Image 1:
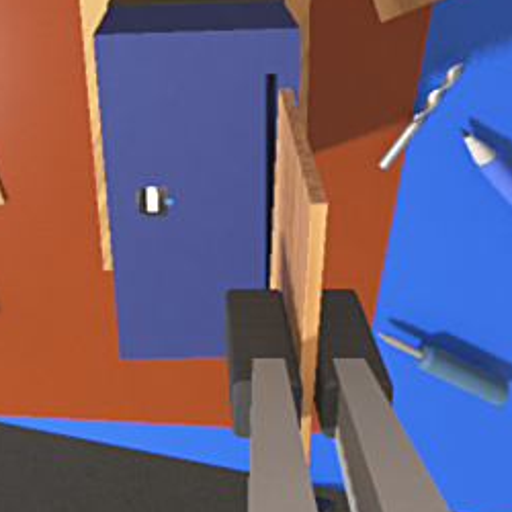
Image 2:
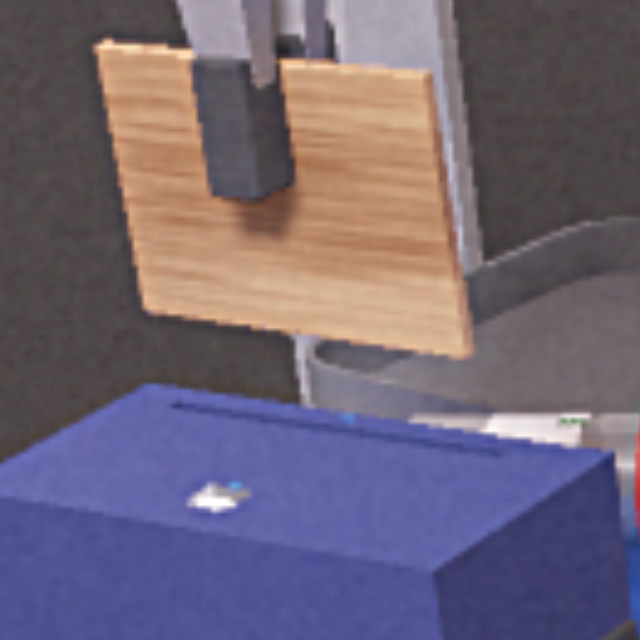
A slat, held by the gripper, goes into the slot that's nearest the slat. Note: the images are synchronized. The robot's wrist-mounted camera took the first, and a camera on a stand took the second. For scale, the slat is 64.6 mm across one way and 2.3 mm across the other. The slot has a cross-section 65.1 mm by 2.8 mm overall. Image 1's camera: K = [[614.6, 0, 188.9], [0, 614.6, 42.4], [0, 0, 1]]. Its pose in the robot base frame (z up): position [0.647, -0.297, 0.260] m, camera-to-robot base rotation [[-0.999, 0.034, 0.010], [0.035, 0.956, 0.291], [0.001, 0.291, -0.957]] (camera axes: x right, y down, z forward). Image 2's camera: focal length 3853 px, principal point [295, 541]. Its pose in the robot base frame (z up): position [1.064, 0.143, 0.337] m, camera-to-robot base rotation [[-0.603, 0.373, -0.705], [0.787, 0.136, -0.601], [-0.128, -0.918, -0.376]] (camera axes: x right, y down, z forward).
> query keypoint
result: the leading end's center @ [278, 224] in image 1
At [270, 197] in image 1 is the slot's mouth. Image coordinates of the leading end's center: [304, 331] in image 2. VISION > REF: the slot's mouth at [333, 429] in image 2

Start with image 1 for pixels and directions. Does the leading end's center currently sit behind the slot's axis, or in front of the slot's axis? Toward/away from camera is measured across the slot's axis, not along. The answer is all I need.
In front
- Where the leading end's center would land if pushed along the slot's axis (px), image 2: [317, 427]
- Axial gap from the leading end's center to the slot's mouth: 16.0 mm
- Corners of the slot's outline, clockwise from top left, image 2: [168, 408], [178, 402], [509, 451], [499, 457]
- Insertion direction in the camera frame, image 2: [0.13, 0.92, 0.38]
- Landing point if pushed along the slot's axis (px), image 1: [269, 187]
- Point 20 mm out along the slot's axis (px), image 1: [282, 247]
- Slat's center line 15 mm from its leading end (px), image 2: [289, 241]
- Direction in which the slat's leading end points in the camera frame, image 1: [0.04, -0.29, 0.96]
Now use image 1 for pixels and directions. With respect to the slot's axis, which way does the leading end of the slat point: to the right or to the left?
Right
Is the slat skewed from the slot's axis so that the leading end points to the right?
Yes
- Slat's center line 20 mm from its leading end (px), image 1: [288, 285]
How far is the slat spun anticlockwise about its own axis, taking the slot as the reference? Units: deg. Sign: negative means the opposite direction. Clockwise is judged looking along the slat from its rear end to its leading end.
-2
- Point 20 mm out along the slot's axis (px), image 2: [317, 308]
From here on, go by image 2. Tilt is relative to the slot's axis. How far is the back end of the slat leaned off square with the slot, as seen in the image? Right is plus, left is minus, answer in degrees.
-2°
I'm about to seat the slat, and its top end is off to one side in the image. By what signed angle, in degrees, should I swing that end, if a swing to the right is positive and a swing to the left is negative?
2°
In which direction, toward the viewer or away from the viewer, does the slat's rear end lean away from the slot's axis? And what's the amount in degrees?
2° toward
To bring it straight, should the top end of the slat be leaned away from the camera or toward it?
Lean it 2 degrees away from the camera.
